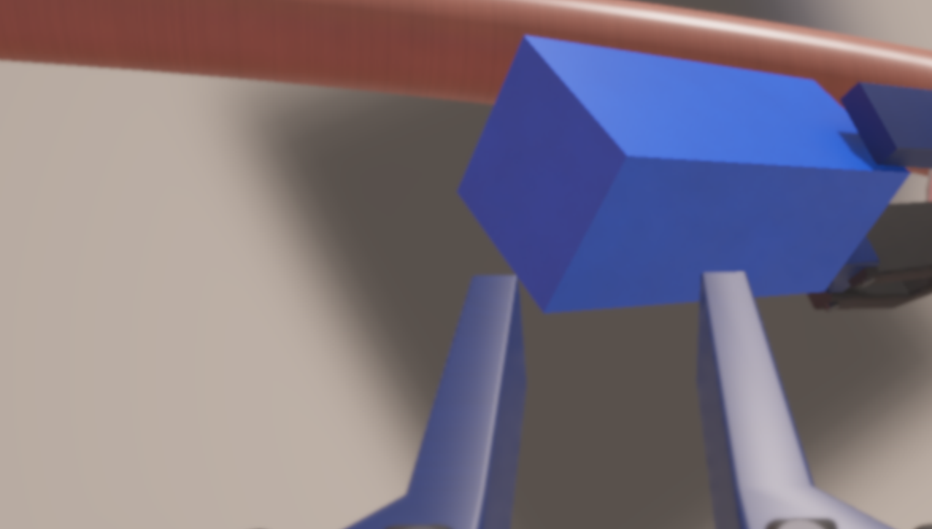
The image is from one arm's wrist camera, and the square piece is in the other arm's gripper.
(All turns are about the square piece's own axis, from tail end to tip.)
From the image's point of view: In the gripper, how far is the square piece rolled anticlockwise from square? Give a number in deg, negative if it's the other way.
16

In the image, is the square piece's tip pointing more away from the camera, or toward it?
Toward

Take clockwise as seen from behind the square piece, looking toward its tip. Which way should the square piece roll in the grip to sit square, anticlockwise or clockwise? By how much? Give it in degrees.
Anticlockwise, 16 deg

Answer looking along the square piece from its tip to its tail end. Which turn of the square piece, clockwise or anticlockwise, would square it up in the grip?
Clockwise
